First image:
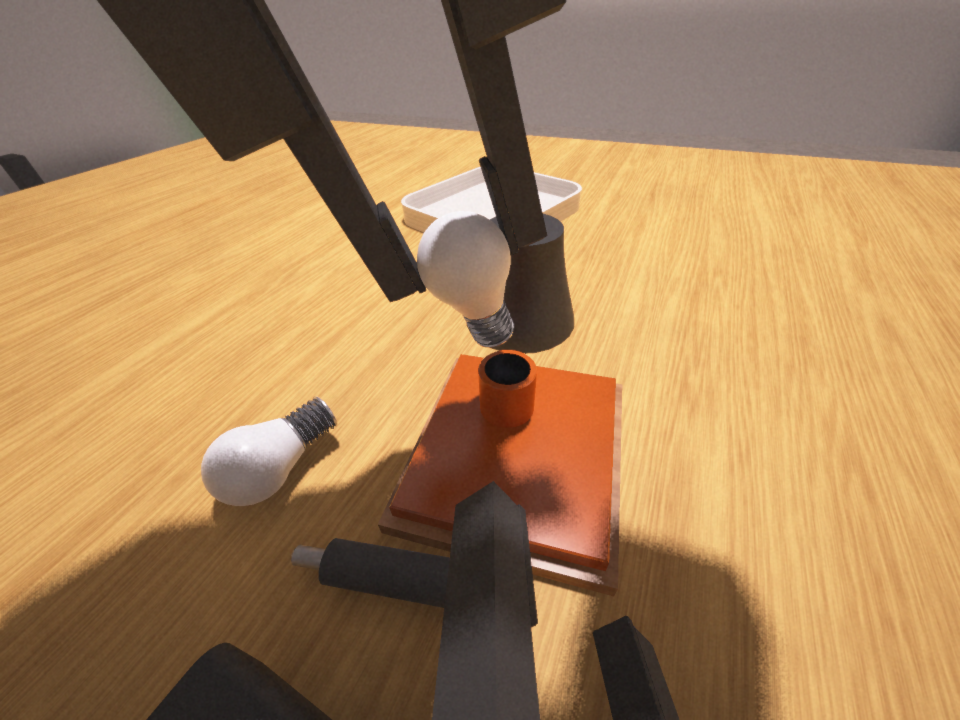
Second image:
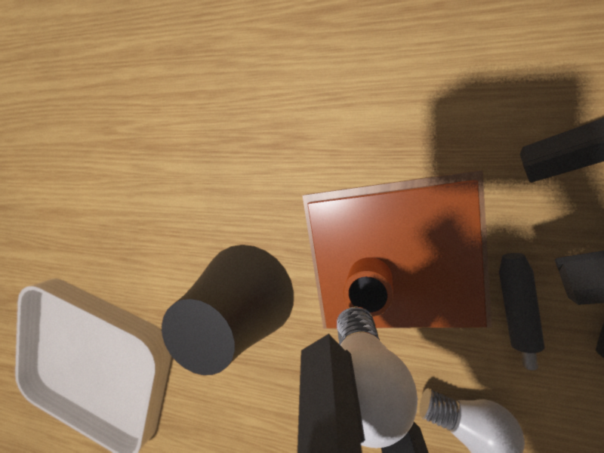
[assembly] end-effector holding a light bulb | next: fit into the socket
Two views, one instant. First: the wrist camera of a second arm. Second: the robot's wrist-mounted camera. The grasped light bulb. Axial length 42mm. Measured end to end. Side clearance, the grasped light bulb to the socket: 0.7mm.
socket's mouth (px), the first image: (507, 368)
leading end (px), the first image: (493, 332)
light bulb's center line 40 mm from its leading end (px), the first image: (450, 229)
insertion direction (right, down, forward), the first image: [0.04, 0.74, 0.67]
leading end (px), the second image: (354, 321)
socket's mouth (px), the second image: (367, 294)
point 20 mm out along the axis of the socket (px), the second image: (364, 319)
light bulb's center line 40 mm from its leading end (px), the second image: (377, 428)
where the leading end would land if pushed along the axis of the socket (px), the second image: (357, 308)
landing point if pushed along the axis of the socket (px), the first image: (494, 356)

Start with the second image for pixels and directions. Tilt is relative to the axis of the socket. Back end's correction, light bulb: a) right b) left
b

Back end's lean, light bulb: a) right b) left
a

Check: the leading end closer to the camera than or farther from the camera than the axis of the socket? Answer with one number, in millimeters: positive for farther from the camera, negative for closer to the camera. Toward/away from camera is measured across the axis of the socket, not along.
7

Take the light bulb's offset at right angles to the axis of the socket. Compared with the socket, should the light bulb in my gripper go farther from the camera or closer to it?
It should go closer to the camera.

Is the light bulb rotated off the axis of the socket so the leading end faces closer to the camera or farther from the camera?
closer

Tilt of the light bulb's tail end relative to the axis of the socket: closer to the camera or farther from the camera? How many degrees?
farther, 9.3°

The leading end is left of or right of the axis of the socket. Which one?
left

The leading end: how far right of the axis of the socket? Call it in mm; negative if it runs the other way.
-3

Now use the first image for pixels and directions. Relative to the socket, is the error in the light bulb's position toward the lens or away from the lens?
Away from the lens

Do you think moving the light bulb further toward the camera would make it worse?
No

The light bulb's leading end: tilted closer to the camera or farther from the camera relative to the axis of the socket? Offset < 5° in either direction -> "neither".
farther

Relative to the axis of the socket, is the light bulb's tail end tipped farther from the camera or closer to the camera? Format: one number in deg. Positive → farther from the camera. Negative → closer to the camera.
-8.9
